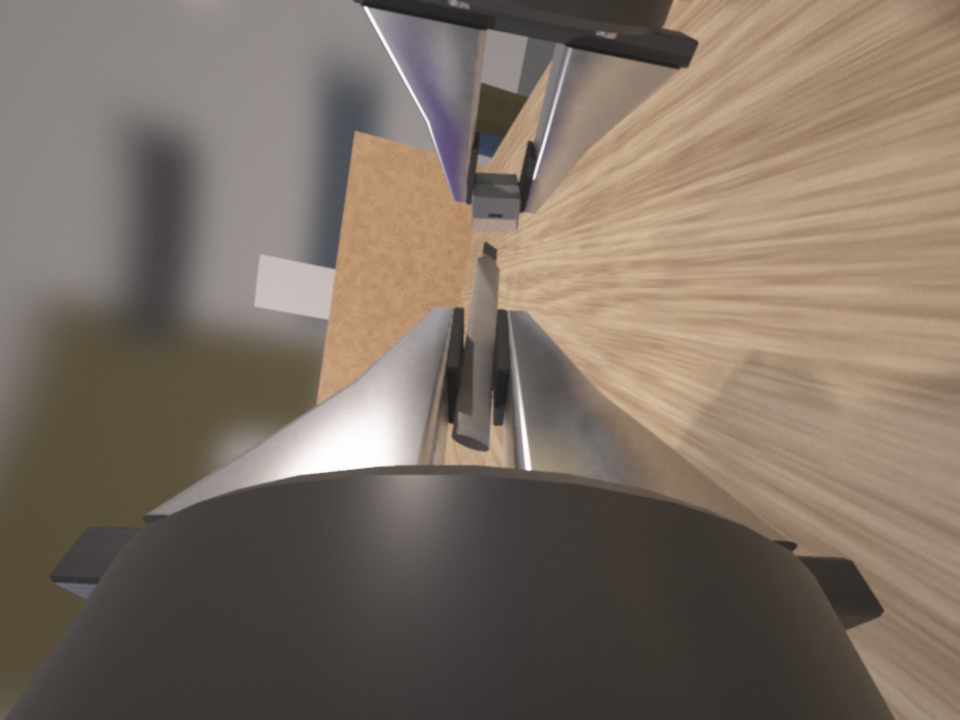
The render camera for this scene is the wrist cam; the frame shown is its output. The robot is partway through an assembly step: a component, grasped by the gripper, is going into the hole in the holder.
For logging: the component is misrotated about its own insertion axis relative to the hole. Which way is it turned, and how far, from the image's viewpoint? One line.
clockwise 31 degrees

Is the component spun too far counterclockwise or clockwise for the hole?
Clockwise

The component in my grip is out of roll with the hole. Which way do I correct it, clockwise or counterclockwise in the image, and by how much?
Counterclockwise, by 31°.

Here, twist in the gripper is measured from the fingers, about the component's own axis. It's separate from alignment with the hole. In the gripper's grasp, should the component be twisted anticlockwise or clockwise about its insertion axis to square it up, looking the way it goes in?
Anticlockwise

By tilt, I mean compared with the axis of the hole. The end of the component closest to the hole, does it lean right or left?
It leans right.

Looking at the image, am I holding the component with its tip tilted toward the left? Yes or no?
No

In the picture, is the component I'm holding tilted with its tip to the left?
No

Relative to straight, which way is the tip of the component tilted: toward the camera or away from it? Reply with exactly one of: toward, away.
toward

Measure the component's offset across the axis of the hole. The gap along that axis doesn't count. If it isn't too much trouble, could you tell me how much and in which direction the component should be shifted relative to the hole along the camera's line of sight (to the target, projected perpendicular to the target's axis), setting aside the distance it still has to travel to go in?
1 mm toward the camera

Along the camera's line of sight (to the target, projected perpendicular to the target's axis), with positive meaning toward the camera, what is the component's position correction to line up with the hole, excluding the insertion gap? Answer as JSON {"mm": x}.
{"mm": 1}

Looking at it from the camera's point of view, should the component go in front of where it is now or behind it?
front

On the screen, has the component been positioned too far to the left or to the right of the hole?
It has been positioned too far to the left.

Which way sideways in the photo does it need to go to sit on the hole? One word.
right

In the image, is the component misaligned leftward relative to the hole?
Yes
